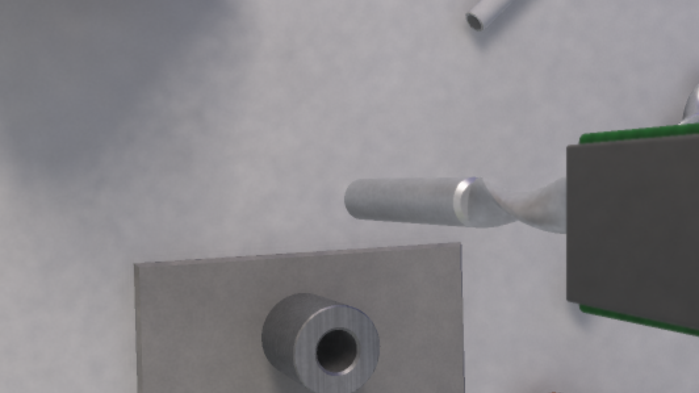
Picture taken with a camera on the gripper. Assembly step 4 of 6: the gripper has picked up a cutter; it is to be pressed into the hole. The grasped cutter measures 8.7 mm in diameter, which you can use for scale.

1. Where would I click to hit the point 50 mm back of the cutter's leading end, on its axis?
(505, 203)

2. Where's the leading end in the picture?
(360, 199)

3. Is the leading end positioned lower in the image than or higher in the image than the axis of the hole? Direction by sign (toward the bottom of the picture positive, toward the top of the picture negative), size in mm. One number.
-33.8

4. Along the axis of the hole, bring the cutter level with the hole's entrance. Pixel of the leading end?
(329, 198)

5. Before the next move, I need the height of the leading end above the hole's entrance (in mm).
18.8 mm

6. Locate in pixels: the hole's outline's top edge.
(343, 330)

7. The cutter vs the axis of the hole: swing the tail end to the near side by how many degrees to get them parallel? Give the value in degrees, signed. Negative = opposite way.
5

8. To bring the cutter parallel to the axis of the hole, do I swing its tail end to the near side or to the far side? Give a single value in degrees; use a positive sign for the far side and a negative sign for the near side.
-5

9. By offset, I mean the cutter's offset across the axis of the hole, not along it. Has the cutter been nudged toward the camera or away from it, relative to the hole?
Toward it

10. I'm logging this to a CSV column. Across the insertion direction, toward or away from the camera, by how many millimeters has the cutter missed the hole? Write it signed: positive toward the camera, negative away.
11.9

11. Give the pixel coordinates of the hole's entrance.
(338, 351)

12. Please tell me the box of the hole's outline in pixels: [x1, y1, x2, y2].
[318, 330, 357, 373]

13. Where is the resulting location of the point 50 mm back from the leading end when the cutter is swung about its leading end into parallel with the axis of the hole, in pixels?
(481, 202)

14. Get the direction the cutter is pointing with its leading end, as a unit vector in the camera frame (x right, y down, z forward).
[-0.53, 0.00, 0.85]

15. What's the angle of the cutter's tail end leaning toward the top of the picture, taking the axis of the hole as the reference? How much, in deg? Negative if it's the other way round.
1

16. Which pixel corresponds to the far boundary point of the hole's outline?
(357, 355)
